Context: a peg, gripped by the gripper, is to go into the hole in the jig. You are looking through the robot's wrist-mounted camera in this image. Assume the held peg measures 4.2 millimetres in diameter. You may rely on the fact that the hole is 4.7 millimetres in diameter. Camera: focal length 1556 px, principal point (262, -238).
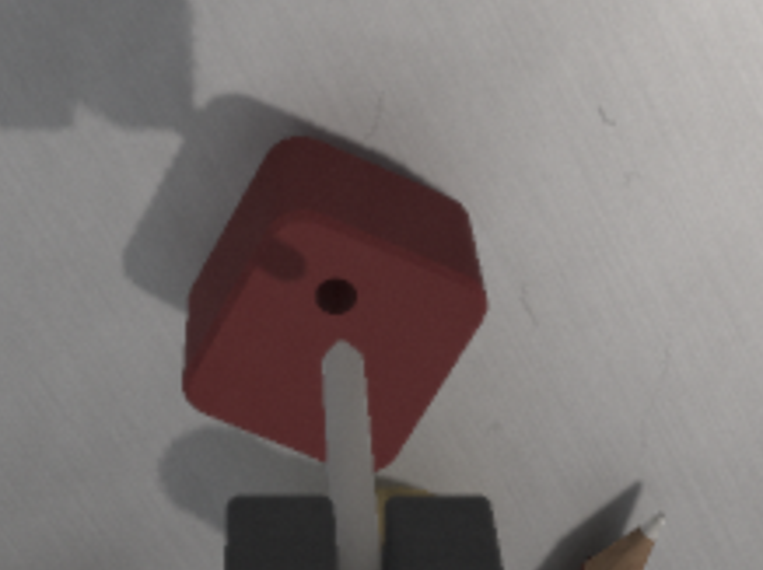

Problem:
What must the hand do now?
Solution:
It's lined up and straight, so slide it straight in.
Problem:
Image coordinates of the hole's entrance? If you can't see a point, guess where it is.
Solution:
(335, 296)
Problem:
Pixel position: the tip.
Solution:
(341, 347)
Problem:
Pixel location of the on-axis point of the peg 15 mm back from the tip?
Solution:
(349, 451)
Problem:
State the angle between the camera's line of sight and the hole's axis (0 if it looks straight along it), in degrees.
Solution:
37
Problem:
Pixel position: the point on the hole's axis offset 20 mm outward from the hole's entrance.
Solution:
(345, 426)
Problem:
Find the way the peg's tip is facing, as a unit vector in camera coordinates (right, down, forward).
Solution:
[0.00, -0.31, 0.95]
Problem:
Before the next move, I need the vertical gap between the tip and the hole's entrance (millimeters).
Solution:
8
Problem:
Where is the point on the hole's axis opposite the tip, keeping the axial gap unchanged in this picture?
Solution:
(339, 347)
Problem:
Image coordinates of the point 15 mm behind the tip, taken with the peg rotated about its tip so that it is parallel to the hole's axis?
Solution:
(349, 451)
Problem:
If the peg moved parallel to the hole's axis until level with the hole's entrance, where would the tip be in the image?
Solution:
(338, 296)
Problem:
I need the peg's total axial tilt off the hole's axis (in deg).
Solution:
0
